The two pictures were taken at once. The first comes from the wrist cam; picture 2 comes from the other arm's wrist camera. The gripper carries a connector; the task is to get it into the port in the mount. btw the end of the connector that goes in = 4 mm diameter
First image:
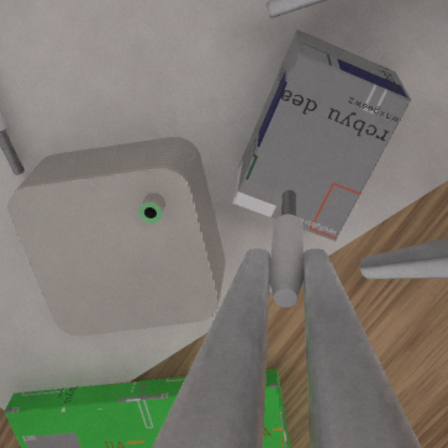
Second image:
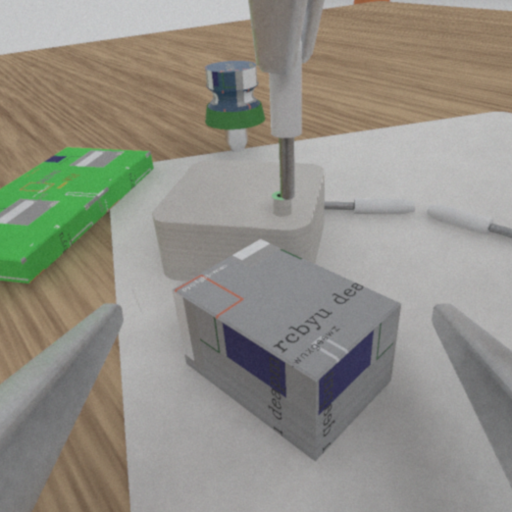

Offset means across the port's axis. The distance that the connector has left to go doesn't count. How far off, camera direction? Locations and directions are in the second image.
49.2 mm too close to the camera.
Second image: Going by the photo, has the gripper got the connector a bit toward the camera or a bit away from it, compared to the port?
A bit toward the camera, 49.2 mm.
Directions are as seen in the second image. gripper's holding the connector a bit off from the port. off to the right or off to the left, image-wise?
to the right
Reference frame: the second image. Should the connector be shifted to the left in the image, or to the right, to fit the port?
It should be shifted to the left.
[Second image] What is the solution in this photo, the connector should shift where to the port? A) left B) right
A
